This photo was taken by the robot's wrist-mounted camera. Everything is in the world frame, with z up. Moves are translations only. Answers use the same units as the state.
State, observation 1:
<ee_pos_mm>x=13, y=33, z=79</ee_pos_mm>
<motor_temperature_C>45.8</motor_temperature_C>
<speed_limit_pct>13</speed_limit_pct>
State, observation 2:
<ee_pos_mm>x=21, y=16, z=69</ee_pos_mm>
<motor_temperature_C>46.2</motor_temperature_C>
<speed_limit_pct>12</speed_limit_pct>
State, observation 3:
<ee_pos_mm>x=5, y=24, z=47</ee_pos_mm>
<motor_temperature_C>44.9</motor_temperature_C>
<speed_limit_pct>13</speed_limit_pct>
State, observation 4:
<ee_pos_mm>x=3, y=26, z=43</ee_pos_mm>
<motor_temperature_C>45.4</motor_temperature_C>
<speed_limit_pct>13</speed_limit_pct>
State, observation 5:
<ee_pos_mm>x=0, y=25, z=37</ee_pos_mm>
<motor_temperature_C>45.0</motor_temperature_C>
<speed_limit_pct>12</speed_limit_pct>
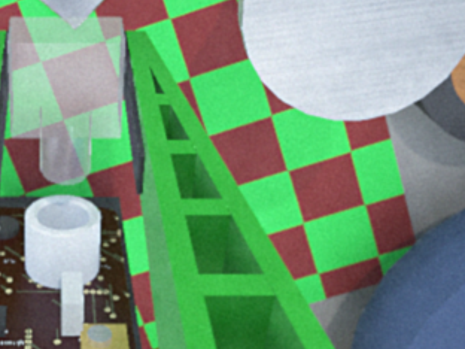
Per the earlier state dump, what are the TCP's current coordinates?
x=0, y=25, z=37
